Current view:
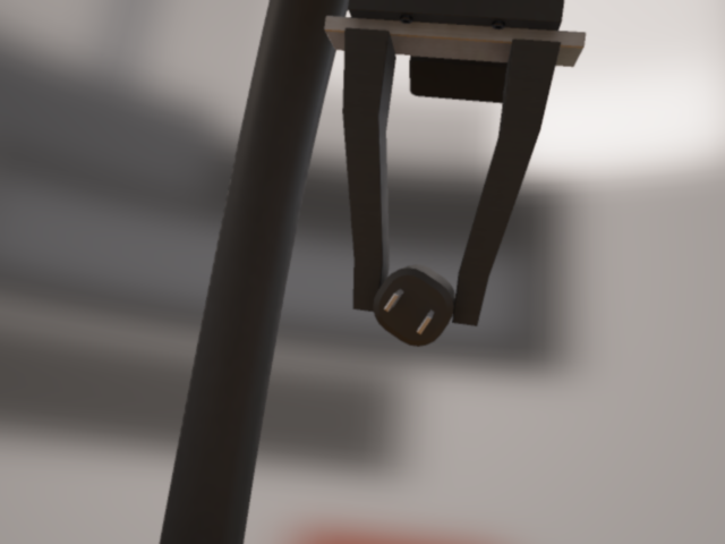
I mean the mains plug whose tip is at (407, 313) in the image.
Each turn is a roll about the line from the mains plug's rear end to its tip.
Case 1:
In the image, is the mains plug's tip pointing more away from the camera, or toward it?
toward

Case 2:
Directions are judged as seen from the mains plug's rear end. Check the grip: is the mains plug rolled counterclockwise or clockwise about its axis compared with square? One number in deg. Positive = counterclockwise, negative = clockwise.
27
